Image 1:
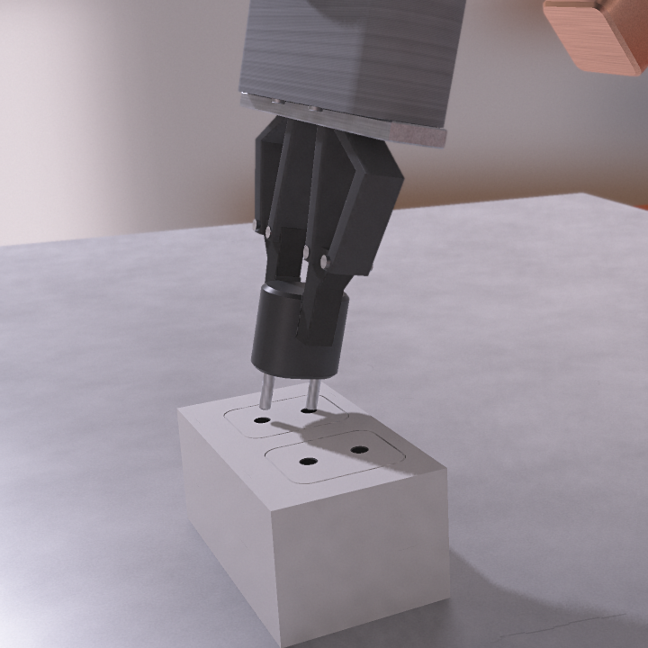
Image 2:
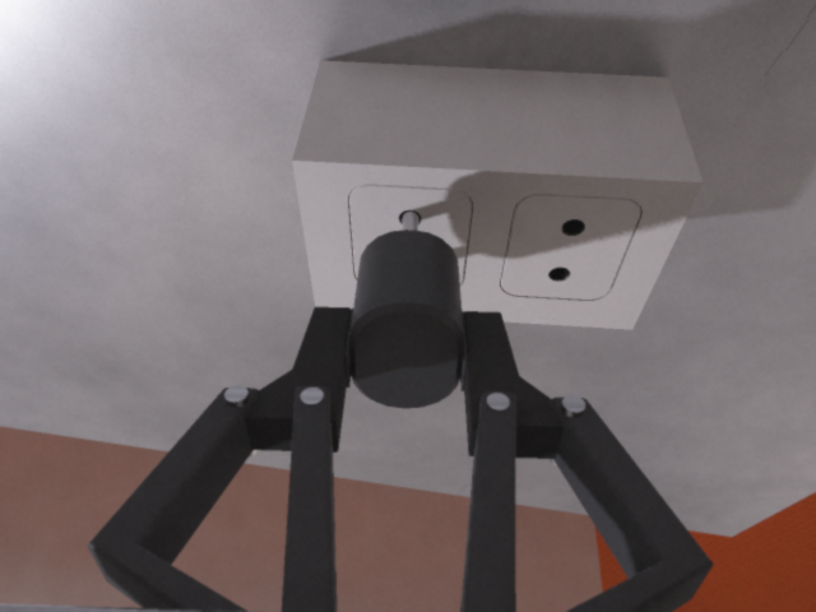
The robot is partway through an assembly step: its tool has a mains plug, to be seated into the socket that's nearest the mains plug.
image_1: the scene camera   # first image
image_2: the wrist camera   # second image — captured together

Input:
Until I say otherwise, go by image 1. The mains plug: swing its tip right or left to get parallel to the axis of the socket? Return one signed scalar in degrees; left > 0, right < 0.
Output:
-12

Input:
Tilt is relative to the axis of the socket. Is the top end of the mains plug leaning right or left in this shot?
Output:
Right.

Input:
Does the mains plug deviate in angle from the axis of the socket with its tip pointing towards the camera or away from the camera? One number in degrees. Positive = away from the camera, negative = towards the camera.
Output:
-2

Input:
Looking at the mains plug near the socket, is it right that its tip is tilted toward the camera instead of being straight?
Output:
Yes

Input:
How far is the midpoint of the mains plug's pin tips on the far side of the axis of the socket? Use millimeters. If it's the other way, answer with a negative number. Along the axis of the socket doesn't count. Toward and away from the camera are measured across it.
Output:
0.2
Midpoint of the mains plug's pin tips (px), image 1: (287, 408)
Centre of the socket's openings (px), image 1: (285, 415)
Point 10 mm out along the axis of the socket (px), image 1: (284, 390)
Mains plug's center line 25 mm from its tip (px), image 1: (297, 345)
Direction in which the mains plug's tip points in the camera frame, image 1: [-0.15, 0.96, 0.22]
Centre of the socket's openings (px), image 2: (409, 243)
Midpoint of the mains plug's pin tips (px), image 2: (409, 246)
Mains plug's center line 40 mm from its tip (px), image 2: (406, 343)
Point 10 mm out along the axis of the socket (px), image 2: (407, 269)
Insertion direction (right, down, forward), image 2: [0.07, -0.78, 0.63]
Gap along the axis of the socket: 2.5 mm
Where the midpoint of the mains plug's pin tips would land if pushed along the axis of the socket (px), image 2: (410, 240)
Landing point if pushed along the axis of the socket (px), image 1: (288, 414)

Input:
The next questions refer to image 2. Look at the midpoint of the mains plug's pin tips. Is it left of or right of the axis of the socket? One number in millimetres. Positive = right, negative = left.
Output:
0.1

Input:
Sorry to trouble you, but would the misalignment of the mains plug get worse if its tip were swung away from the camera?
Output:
Yes

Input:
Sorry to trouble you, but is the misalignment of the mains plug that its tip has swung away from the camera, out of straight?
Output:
Yes

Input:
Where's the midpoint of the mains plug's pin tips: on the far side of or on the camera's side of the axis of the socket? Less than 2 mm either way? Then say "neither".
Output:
neither
